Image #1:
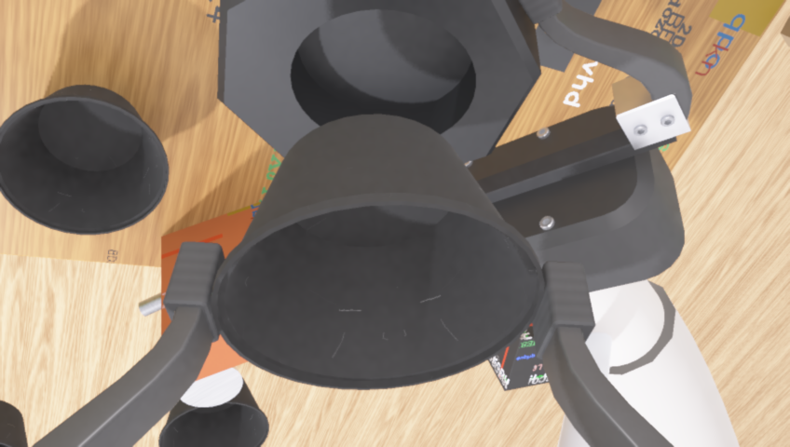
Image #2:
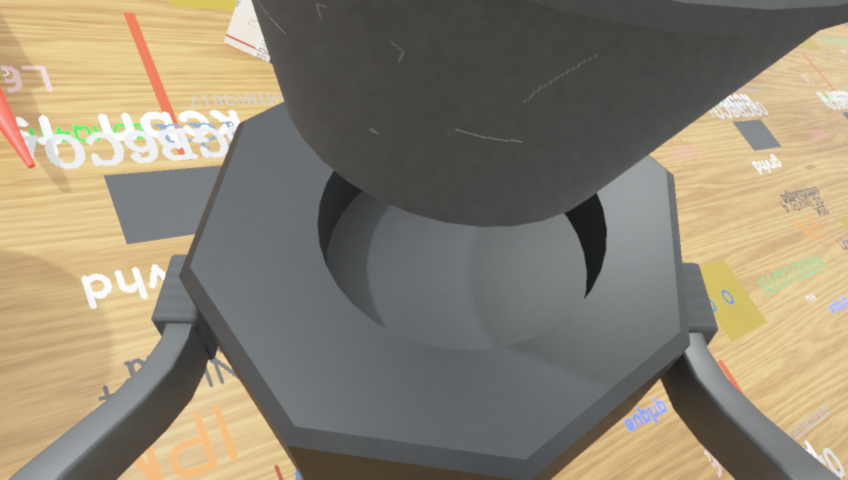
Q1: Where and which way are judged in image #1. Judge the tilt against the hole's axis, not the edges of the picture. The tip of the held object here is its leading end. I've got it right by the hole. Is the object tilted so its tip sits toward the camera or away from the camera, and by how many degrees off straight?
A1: Tip away from the camera, 8.9°
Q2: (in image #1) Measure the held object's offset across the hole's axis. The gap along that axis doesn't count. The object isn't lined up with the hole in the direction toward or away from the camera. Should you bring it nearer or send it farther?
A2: Nearer
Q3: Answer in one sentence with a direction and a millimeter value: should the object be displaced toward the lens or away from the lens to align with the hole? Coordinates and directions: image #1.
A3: It should be displaced 3 mm toward the lens.
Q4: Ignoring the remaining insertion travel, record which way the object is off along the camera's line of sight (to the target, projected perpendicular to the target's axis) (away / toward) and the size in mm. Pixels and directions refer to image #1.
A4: Away, 3 mm
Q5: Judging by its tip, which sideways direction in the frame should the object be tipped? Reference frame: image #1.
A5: Right
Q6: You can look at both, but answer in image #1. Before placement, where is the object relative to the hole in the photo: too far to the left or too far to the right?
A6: It's too far to the left.
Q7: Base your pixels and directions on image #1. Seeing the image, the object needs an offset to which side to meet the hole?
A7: The right
